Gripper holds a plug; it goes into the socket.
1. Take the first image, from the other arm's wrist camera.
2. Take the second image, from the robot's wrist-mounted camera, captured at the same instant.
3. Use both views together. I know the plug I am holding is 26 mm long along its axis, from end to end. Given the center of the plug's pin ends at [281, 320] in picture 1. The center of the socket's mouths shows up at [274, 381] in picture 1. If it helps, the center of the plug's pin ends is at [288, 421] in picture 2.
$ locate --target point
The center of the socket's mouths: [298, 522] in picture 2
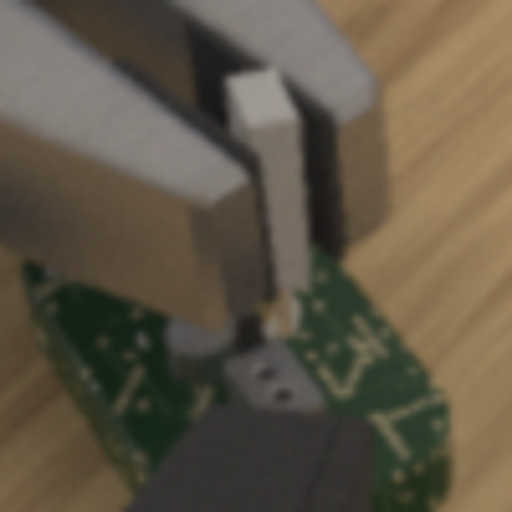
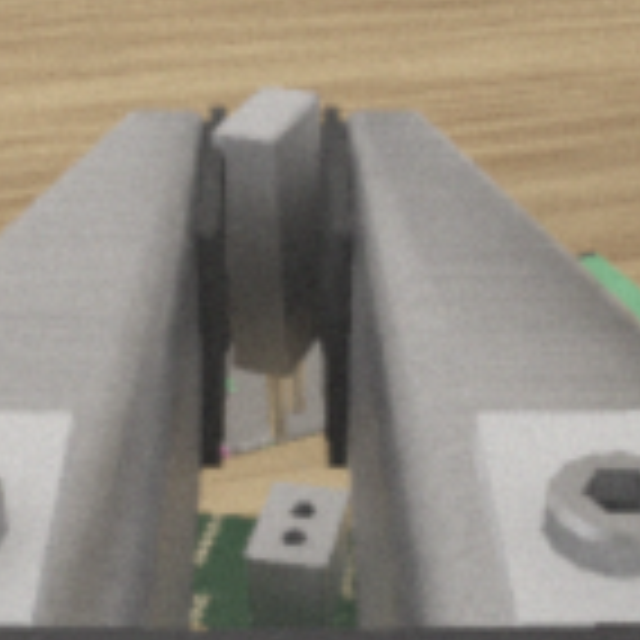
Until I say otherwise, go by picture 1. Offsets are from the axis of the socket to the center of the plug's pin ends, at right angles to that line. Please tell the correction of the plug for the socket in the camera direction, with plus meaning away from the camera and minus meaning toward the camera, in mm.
+0.9 mm
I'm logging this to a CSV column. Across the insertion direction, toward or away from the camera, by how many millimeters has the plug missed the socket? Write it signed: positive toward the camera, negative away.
0.9
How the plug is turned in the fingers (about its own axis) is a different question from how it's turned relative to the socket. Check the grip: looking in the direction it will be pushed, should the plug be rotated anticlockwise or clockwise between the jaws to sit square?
It should be rotated anticlockwise between the jaws.
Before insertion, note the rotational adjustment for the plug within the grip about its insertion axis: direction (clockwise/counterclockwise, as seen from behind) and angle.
Counterclockwise, 24°
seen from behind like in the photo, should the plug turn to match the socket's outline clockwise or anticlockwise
anticlockwise
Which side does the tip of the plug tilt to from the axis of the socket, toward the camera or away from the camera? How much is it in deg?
Toward, 2°
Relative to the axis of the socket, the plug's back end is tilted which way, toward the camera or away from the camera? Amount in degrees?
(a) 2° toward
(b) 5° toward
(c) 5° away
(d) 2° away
d
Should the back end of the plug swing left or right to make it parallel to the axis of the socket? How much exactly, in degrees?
Left, 1°
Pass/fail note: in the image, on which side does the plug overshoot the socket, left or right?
Right
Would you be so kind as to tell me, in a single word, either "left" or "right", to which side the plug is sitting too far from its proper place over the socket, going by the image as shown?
right
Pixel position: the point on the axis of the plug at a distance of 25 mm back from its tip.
[262, 107]
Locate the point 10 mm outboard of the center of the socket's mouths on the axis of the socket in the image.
[265, 307]
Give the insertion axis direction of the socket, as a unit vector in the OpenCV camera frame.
[-0.01, 0.75, 0.67]
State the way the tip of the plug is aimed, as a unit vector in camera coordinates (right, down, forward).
[-0.02, 0.77, 0.64]
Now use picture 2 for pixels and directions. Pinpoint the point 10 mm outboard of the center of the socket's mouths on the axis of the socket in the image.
[296, 420]
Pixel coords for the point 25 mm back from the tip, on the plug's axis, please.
[267, 127]
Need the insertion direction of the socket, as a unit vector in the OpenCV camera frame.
[0.03, 0.87, 0.49]
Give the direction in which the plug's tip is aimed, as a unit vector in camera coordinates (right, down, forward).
[0.06, 0.86, 0.50]
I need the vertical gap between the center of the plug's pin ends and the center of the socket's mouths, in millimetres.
8.9 mm
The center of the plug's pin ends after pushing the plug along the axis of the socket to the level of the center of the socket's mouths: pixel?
[290, 511]
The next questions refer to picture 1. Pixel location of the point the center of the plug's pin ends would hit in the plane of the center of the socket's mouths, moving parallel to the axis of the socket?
[288, 386]
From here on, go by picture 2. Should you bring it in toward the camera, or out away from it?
In toward the camera
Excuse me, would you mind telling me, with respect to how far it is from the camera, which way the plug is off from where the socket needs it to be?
Too far from the camera
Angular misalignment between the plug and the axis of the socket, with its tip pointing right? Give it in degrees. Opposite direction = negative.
2
